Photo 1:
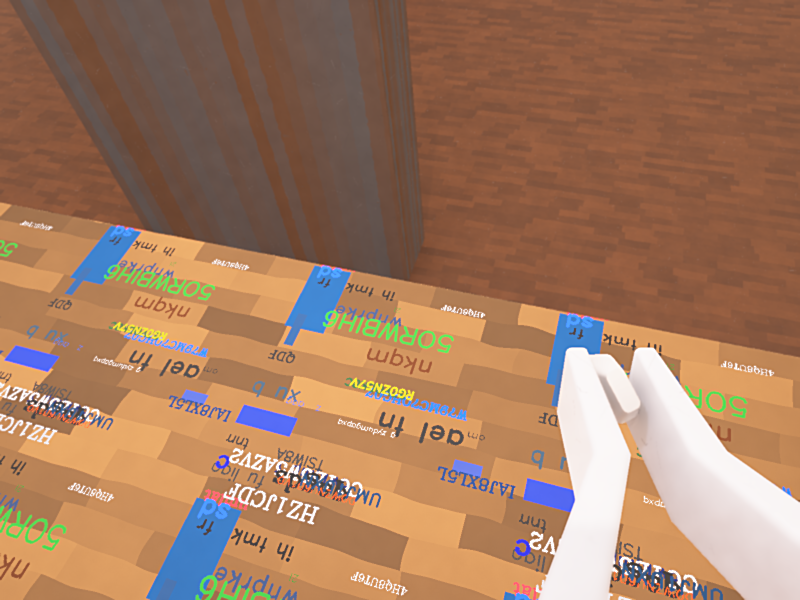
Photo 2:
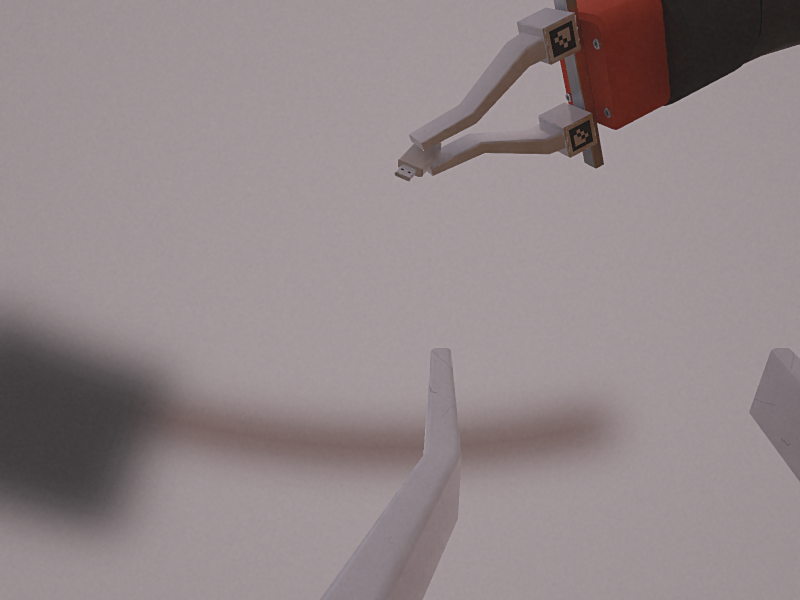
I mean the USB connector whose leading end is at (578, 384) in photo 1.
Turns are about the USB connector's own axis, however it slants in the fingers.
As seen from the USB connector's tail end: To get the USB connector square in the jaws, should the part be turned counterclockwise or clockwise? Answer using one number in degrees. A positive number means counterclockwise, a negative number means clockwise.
-27
